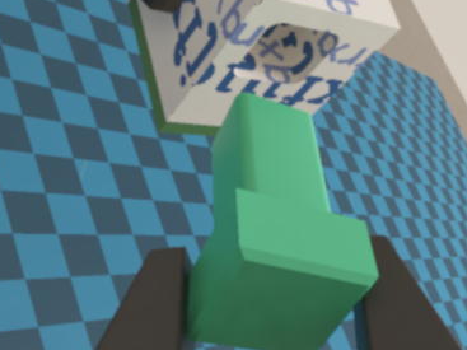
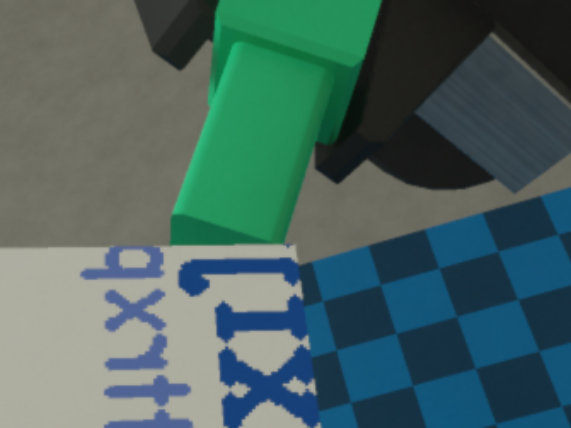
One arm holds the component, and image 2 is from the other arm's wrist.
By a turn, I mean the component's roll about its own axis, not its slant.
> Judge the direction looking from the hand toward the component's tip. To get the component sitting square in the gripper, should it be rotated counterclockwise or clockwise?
Counterclockwise

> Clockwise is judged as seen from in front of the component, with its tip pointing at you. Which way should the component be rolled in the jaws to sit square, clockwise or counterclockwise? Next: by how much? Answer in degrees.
26 degrees clockwise
